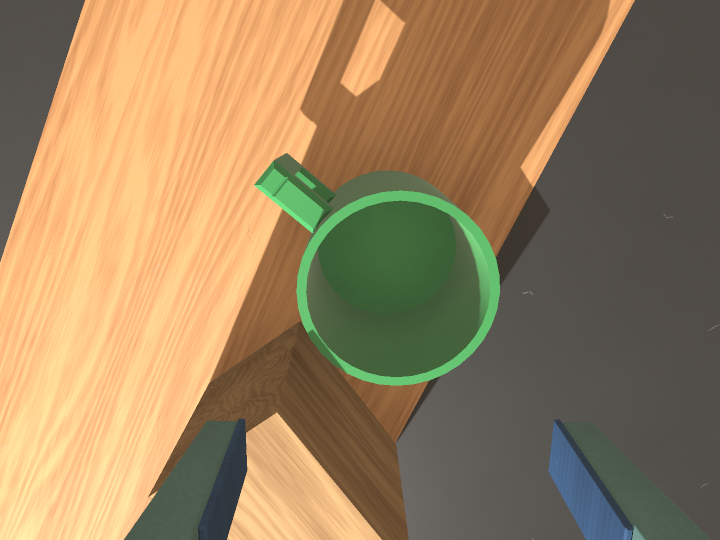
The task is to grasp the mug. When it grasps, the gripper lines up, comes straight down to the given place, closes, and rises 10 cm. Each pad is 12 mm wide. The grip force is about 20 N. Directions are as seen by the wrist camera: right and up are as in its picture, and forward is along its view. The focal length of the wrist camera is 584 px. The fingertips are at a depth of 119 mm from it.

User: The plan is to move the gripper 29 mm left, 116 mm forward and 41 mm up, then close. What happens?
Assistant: It's held firmly, and lifts cleanly.
